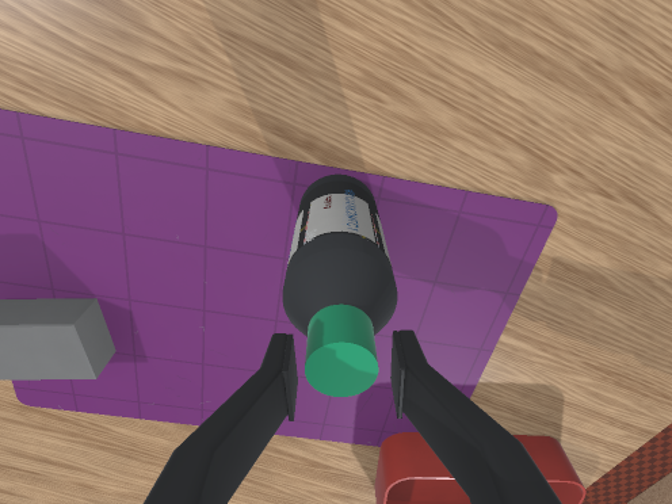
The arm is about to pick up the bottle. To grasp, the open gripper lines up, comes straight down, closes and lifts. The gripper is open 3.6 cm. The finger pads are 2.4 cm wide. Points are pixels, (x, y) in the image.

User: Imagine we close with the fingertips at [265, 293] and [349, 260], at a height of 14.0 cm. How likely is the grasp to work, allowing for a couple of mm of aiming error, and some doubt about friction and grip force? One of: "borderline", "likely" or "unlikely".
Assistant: unlikely
